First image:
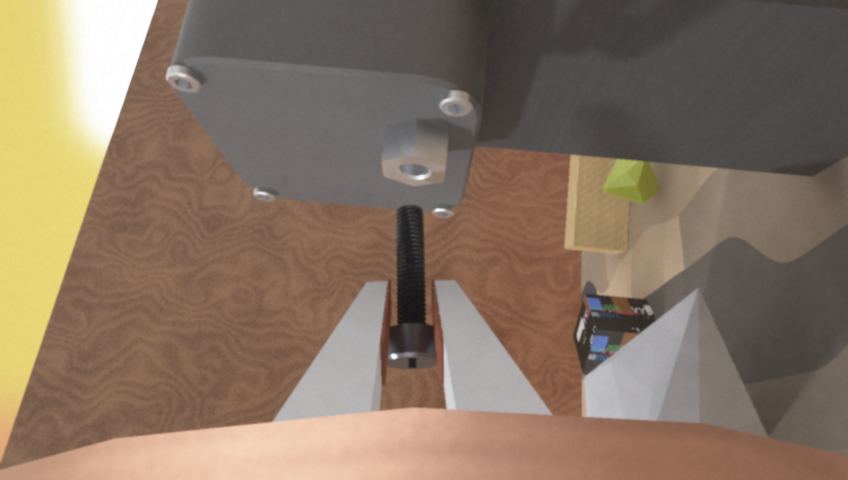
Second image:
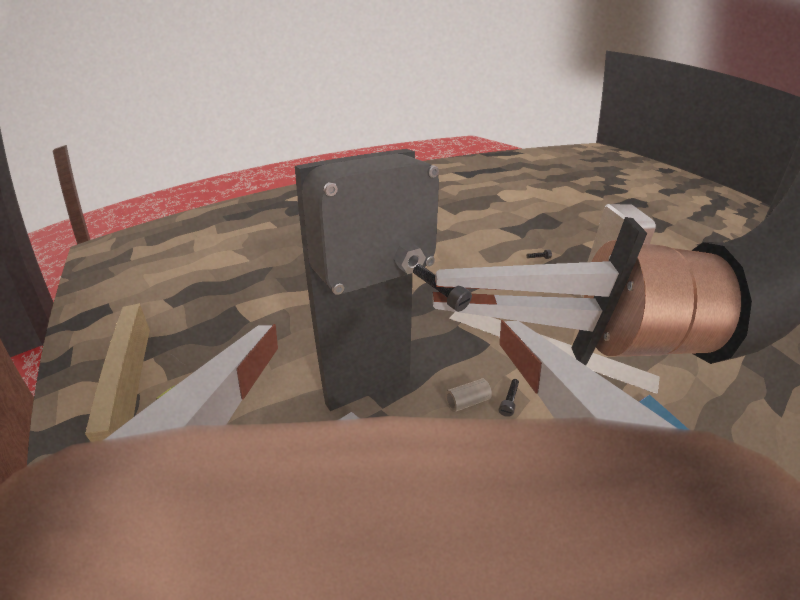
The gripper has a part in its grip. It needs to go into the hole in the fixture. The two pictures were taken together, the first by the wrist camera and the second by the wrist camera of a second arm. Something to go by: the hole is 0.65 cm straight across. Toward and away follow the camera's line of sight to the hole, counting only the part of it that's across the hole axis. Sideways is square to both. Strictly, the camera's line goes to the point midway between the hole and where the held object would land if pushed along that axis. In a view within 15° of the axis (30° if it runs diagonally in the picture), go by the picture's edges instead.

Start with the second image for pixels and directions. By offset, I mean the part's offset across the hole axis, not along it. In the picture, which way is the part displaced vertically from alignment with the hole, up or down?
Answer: Down
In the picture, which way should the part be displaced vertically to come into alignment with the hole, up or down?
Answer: Up
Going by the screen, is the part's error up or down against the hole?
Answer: The error is down on the screen.
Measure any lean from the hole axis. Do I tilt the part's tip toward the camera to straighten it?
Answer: No.
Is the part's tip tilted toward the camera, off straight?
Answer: Yes.
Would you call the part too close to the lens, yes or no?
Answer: Yes
